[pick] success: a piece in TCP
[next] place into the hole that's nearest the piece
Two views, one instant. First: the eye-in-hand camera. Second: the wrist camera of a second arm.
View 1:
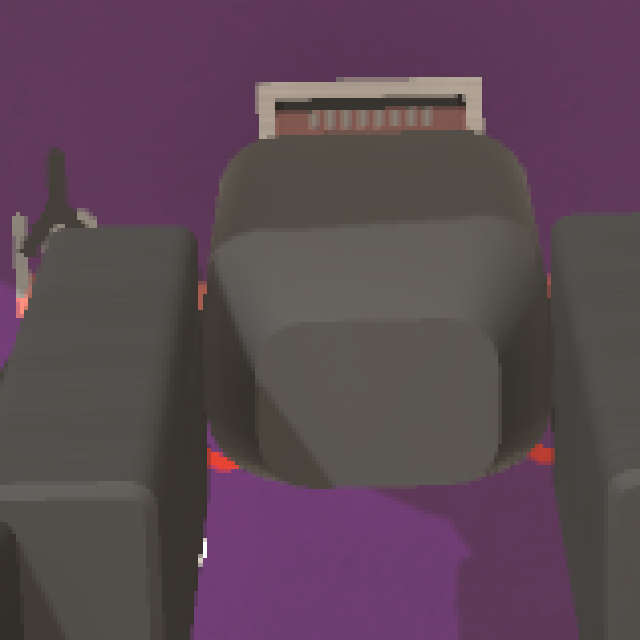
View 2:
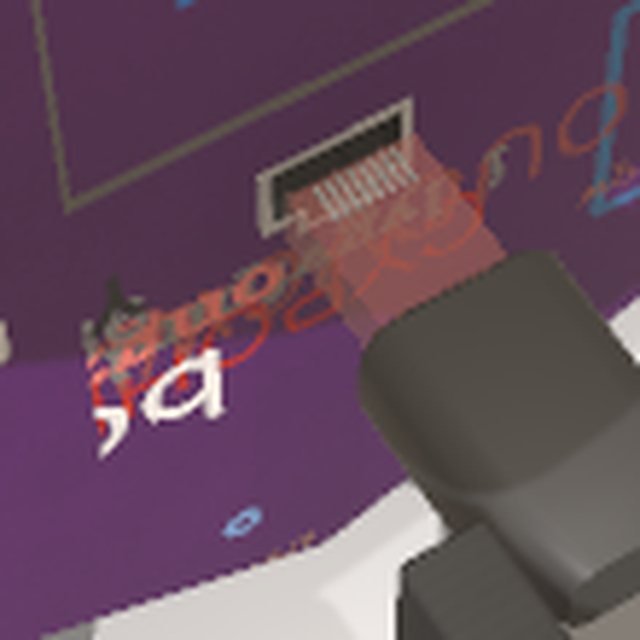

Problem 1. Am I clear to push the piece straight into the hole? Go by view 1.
Yes. It's lined up and straight, so slide it straight in.
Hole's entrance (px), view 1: (371, 149)
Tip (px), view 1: (371, 159)
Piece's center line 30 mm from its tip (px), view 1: (376, 332)
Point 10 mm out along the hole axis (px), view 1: (372, 199)
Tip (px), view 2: (350, 187)
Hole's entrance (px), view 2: (336, 168)
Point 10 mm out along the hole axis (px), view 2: (404, 259)
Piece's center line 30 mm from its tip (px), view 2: (562, 473)
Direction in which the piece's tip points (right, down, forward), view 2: [-0.56, -0.72, 0.42]
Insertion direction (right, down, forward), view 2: [-0.56, -0.72, 0.42]
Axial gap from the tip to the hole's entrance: 2 mm
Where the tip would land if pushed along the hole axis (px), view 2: (336, 168)
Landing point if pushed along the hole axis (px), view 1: (371, 149)
